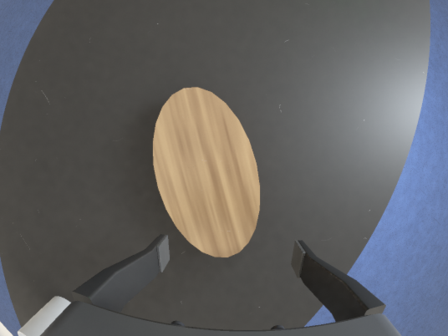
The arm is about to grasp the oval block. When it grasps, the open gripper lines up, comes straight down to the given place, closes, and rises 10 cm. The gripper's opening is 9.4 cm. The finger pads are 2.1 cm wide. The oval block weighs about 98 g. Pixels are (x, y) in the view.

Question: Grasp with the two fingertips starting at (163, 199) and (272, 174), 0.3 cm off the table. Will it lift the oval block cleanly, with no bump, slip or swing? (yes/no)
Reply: yes
